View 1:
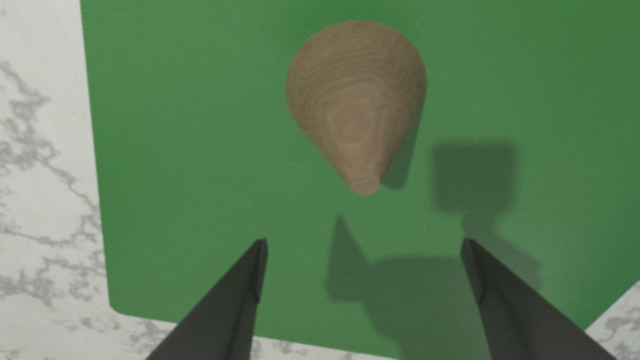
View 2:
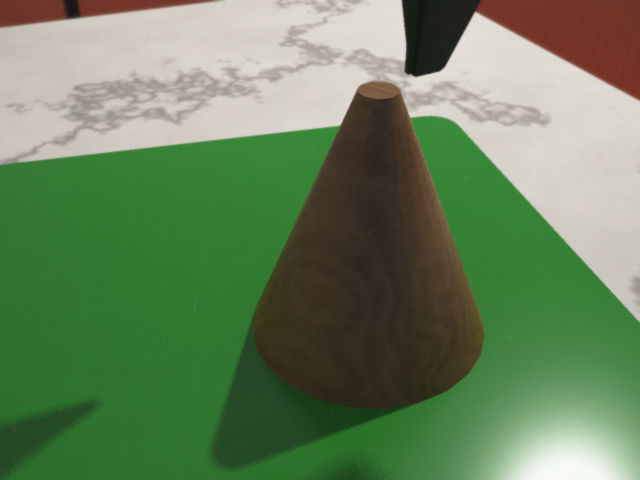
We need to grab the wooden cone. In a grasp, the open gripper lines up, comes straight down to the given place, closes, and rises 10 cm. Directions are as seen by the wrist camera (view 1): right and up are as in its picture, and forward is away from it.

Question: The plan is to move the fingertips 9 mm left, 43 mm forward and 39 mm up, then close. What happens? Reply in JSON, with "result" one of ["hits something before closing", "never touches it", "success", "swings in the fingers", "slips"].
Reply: {"result": "success"}

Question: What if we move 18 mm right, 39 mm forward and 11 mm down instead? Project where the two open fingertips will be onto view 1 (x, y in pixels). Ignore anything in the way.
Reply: (317, 255) and (471, 255)

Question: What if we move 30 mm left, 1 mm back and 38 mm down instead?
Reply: (184, 348) and (379, 349)

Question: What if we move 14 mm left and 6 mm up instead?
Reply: (228, 230) and (421, 229)

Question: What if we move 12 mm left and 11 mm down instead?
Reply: (235, 275) and (428, 275)

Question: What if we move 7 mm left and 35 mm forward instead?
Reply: (260, 233) and (418, 233)

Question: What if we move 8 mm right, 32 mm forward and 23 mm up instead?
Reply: (295, 181) and (455, 180)

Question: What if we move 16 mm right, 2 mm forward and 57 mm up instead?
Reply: (309, 92) and (501, 89)
